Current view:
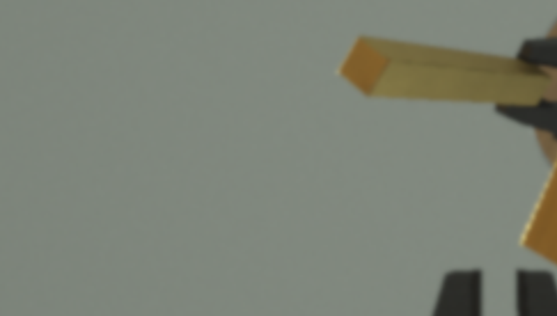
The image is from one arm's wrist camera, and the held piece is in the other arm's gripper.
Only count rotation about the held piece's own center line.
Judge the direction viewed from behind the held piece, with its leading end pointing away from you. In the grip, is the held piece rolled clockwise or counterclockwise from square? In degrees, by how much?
10° counterclockwise

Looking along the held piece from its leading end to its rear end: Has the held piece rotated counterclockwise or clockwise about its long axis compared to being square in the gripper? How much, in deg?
10° clockwise
